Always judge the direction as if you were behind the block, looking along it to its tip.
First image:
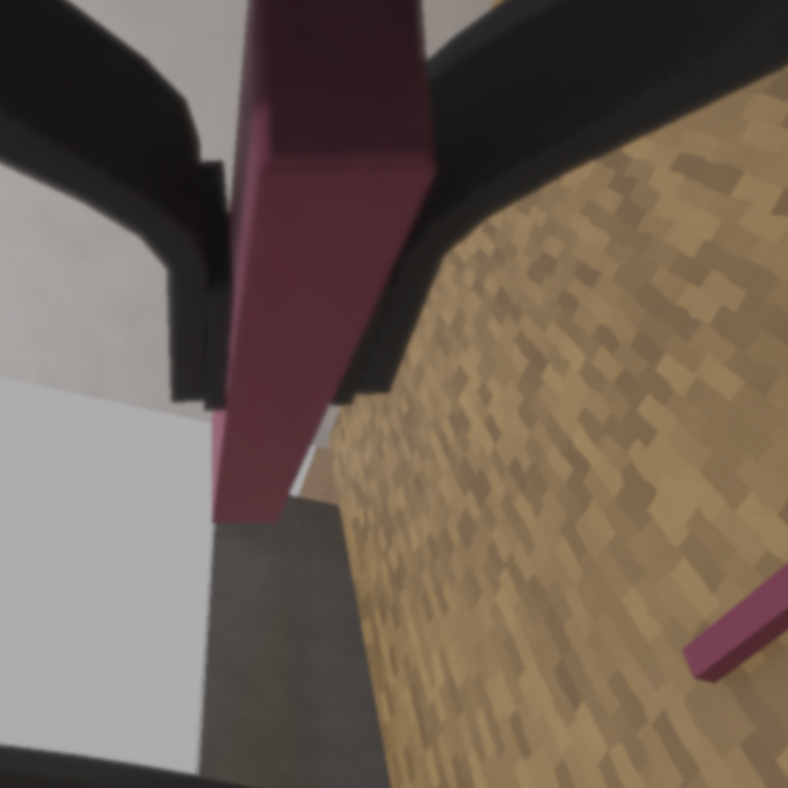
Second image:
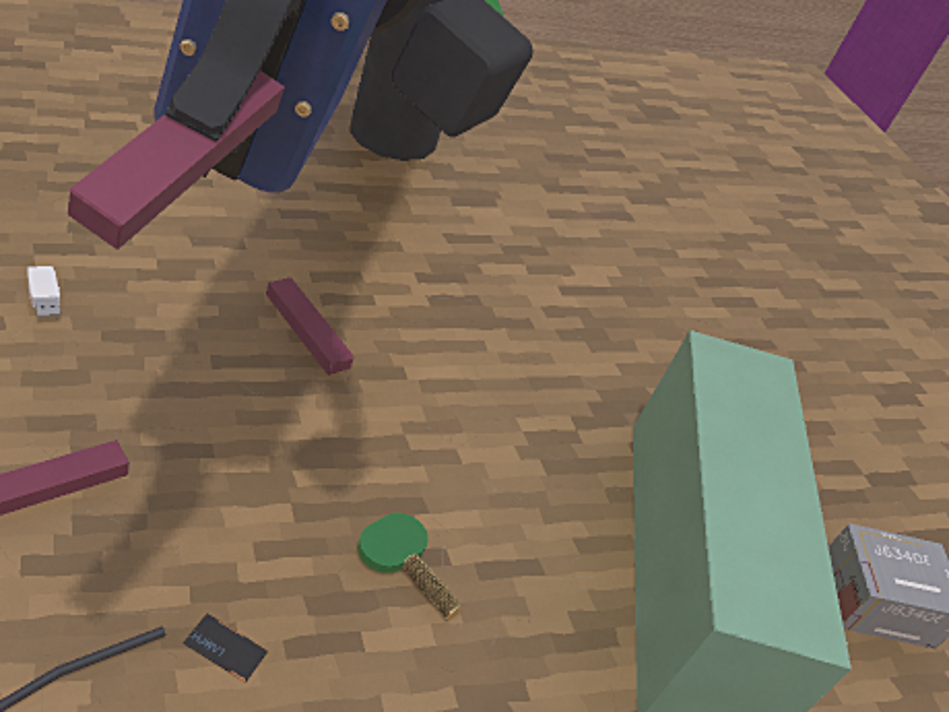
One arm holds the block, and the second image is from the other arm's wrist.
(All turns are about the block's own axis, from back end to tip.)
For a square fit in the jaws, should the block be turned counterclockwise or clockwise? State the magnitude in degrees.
Counterclockwise, 2 degrees
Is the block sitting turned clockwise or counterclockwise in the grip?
Clockwise
